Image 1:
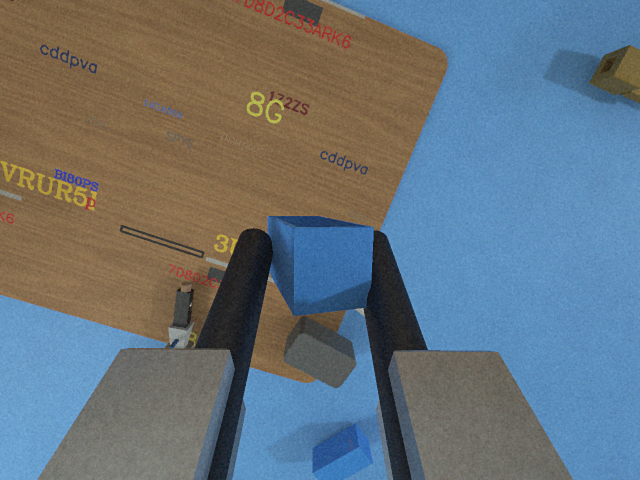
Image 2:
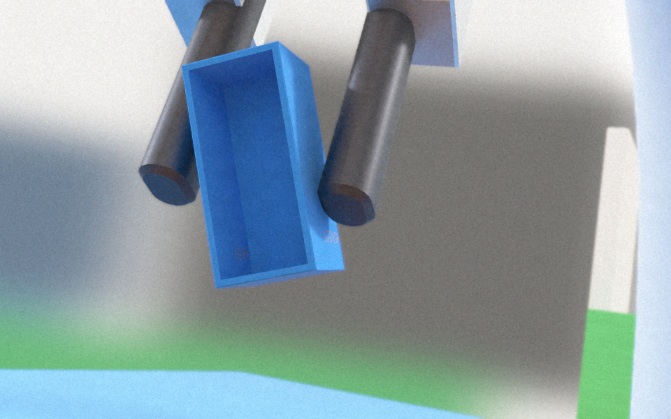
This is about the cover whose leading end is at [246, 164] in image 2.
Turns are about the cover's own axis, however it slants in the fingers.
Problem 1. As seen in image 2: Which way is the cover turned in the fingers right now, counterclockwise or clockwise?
Counterclockwise
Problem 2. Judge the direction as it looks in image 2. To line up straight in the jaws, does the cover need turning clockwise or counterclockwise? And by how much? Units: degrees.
17° clockwise
